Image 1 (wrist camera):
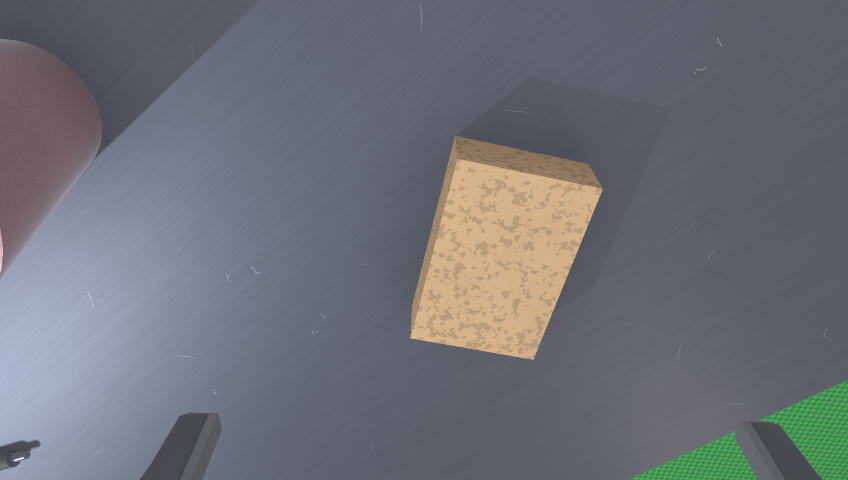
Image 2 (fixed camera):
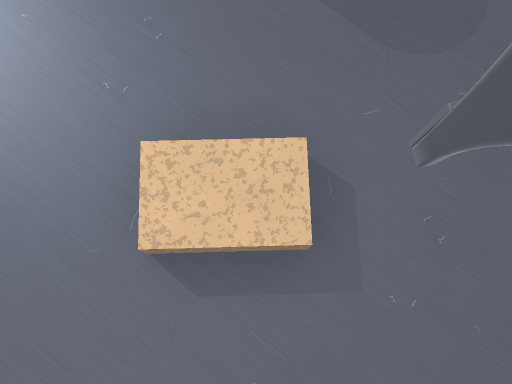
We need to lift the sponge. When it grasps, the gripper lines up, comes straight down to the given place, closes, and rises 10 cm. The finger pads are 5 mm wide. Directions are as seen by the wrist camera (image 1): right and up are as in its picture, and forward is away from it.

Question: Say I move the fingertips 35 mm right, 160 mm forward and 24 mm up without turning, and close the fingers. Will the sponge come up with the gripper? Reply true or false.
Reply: true

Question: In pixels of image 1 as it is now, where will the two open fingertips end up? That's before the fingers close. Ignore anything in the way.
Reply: [411, 265] and [630, 268]

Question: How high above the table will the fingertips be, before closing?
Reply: 18 mm
